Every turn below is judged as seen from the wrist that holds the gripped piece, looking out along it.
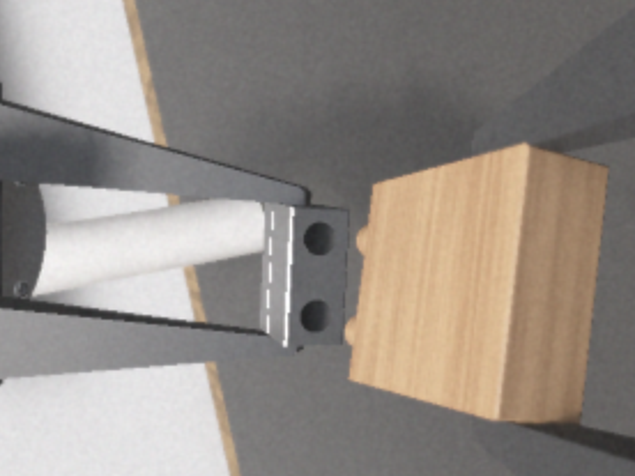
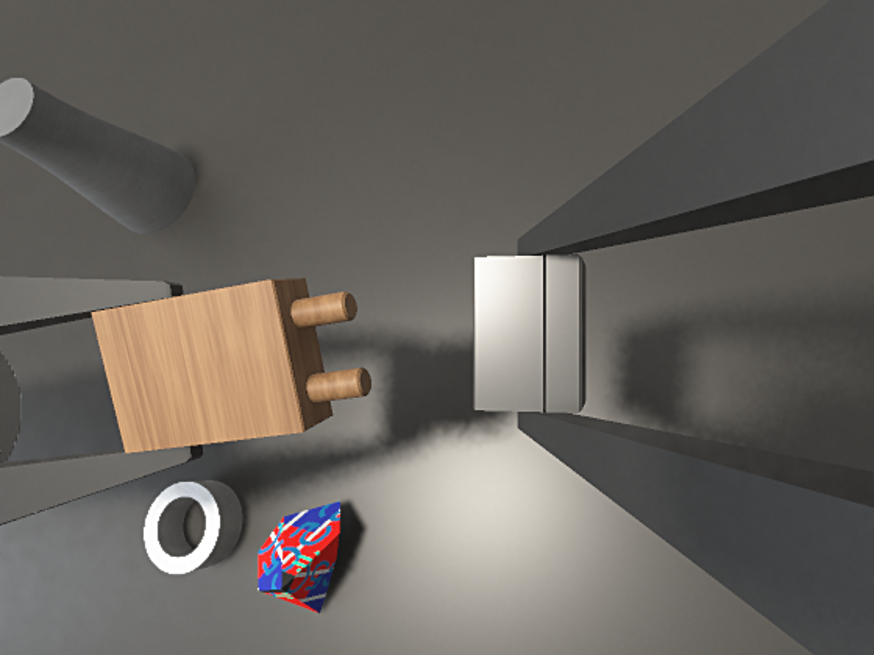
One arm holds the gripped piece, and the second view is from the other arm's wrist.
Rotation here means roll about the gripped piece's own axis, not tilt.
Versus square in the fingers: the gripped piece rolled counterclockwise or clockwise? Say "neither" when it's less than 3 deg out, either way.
Clockwise
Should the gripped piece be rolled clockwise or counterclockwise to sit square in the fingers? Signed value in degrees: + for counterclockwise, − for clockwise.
+7
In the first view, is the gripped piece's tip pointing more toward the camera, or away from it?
Away
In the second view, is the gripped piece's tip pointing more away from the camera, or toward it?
Toward
